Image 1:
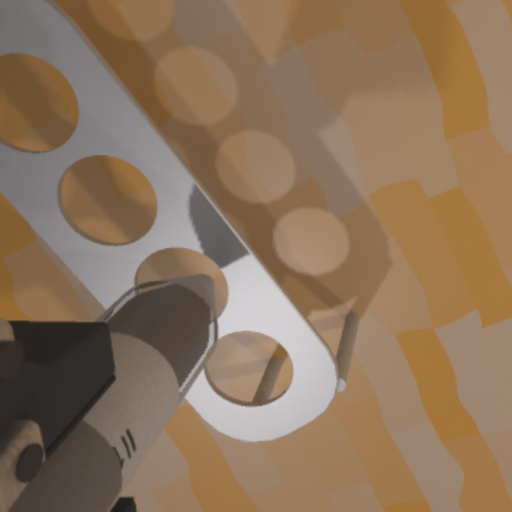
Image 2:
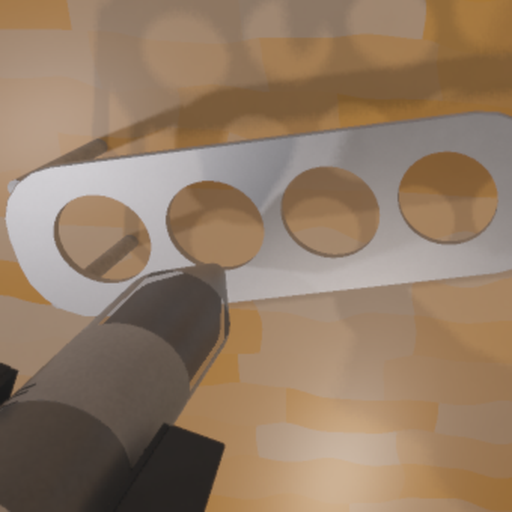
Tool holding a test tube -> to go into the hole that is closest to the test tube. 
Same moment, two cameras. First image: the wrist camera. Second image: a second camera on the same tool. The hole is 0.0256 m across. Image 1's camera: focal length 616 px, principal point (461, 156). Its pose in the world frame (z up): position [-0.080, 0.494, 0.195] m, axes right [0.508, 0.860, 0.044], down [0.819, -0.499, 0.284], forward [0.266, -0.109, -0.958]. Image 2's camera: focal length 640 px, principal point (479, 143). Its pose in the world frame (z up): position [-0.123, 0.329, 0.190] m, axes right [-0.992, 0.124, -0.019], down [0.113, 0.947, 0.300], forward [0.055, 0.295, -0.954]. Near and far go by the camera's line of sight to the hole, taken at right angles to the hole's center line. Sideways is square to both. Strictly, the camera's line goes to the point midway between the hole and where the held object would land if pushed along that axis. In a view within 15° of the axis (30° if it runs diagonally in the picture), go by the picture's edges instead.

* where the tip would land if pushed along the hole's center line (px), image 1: (211, 272)
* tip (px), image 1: (203, 284)
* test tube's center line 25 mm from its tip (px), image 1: (159, 336)
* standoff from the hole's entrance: 7 mm
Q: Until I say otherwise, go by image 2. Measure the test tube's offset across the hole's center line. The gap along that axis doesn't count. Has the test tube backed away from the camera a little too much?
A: Yes
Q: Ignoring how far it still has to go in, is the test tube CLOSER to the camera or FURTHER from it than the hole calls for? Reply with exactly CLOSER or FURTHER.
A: FURTHER
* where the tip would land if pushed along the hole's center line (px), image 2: (223, 261)
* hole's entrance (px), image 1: (181, 289)
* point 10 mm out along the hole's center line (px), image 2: (198, 244)
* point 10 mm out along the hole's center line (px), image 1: (166, 308)
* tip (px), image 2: (213, 273)
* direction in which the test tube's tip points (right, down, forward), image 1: [-0.01, -0.27, 0.96]
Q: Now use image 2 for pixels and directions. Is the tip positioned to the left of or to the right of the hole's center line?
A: right
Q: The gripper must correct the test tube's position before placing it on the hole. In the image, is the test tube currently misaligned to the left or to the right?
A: To the right
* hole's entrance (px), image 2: (215, 226)
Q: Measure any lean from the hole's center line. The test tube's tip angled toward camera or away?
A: away
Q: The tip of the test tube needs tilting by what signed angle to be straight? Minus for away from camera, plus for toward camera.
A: +2°
